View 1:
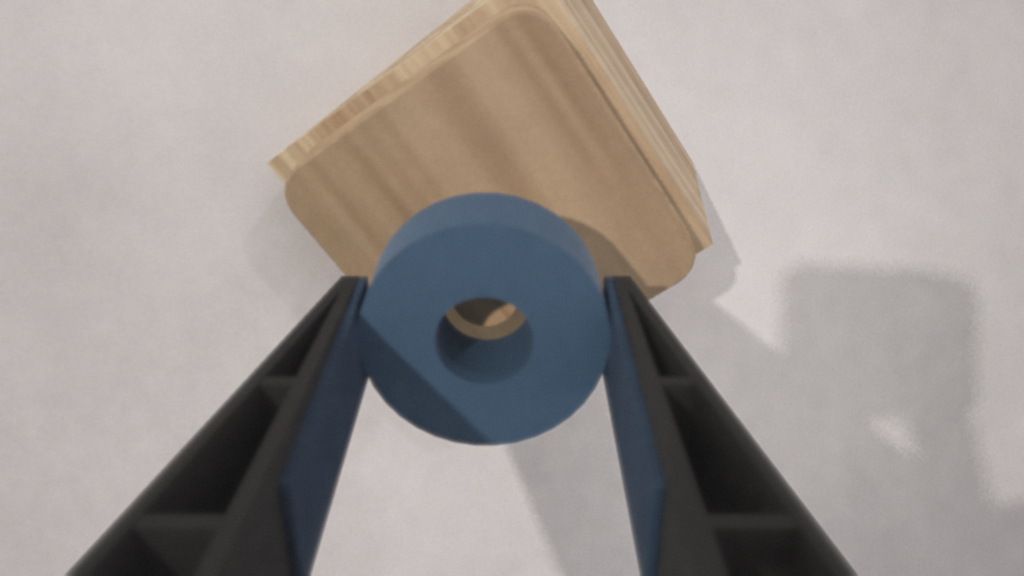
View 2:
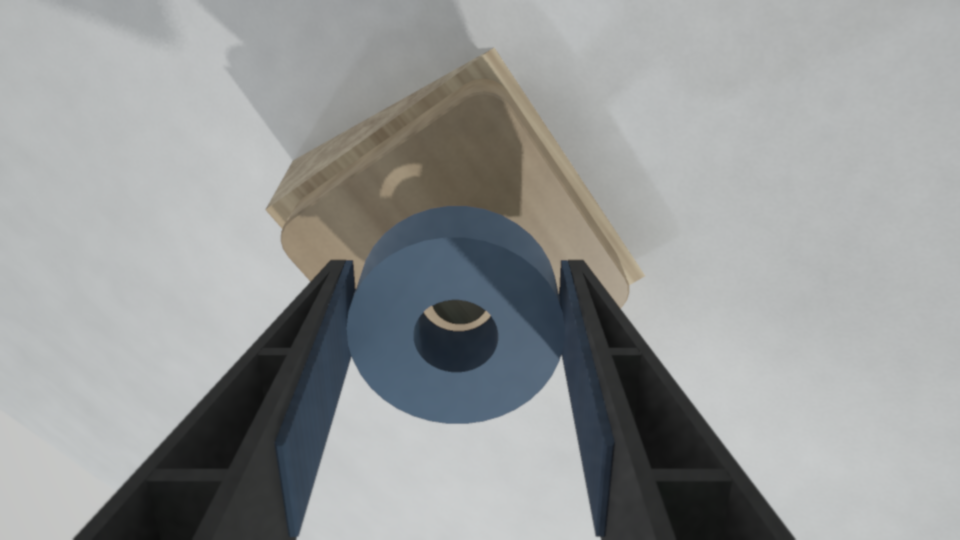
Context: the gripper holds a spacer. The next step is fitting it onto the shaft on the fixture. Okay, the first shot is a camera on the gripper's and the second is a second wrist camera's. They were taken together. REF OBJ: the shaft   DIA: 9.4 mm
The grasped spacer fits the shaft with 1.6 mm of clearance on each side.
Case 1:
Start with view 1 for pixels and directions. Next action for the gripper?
It's lined up and straight, so slide it straight on.
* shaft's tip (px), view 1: [484, 296]
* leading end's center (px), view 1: [486, 300]
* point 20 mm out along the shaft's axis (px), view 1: [479, 368]
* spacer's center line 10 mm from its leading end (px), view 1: [484, 333]
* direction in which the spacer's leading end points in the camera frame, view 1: [0.00, -0.42, 0.91]
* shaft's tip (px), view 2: [459, 299]
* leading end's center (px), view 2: [458, 297]
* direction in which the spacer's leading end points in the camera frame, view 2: [0.00, -0.44, 0.90]
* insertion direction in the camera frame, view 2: [0.00, -0.44, 0.90]
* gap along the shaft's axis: 0.1 mm
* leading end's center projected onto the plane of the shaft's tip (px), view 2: [458, 297]
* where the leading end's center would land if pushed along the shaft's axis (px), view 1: [486, 299]
